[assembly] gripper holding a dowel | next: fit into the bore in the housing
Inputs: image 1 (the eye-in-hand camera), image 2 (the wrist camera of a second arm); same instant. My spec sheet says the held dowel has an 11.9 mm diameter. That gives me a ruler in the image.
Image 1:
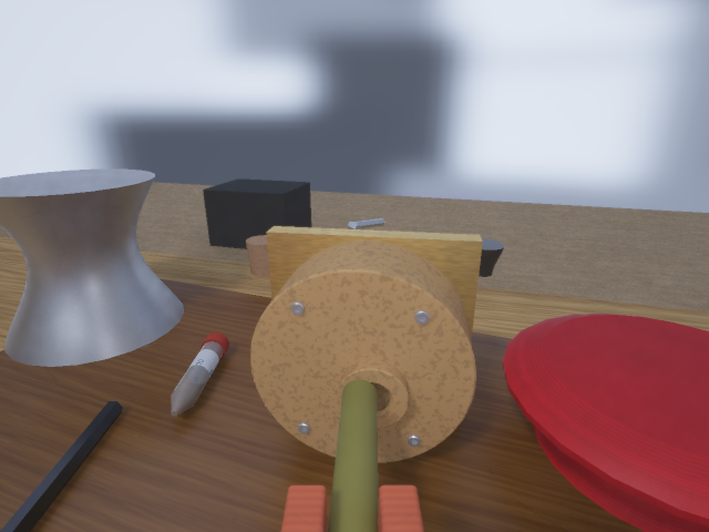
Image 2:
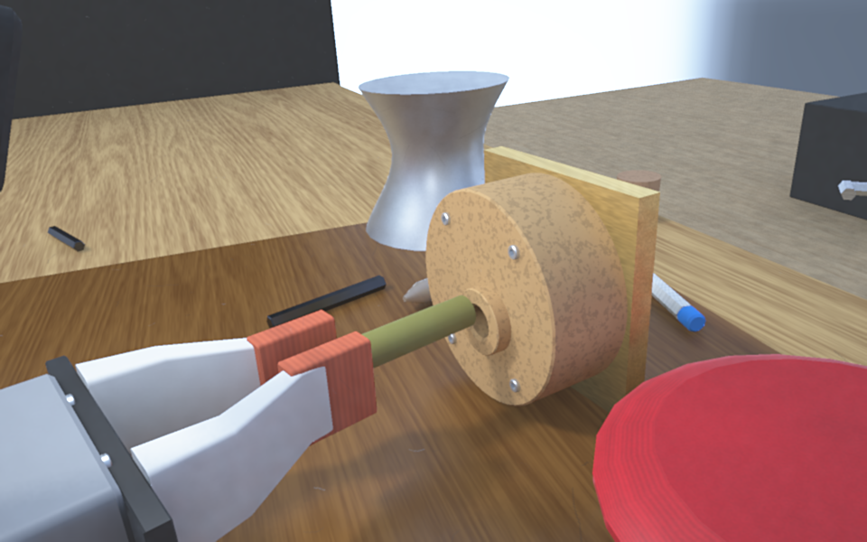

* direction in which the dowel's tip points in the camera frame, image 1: [0.04, -0.37, 0.93]
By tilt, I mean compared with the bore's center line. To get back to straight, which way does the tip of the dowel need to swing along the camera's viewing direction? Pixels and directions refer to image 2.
Toward the camera
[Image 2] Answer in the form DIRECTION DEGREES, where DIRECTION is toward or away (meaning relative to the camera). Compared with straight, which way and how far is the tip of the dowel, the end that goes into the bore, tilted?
away 5
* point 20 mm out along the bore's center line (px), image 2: [429, 338]
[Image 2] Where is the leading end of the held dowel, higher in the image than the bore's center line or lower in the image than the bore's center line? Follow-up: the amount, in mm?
higher, 5.4 mm
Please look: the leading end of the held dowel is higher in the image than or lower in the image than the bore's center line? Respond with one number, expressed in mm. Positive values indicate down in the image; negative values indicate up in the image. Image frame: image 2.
-5.4
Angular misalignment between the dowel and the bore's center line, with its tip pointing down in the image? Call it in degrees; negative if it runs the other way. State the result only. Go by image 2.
-4
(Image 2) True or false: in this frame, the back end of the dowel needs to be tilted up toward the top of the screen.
True
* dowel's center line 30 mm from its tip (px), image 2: [397, 339]
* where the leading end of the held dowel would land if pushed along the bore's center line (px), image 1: [360, 389]
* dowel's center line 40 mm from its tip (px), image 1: [355, 493]
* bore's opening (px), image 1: [372, 399]
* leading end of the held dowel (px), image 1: [359, 393]
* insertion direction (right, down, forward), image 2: [0.86, -0.25, 0.45]
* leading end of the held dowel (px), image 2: [465, 310]
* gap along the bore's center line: 2.2 mm
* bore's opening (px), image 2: [477, 322]
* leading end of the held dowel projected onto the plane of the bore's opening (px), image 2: [470, 309]
